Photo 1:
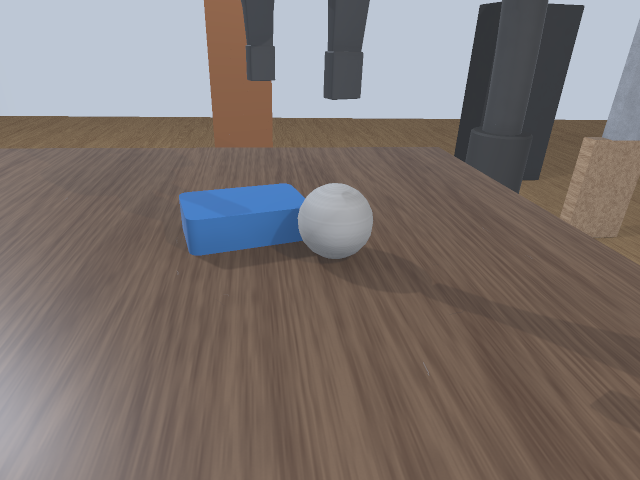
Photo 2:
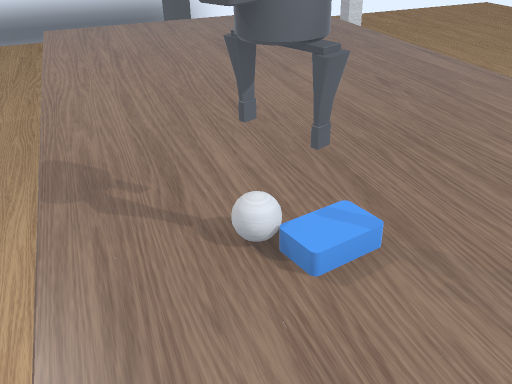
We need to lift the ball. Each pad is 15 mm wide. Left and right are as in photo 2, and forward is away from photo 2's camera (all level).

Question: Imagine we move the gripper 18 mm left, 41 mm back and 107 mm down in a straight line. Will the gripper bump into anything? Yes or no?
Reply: Yes
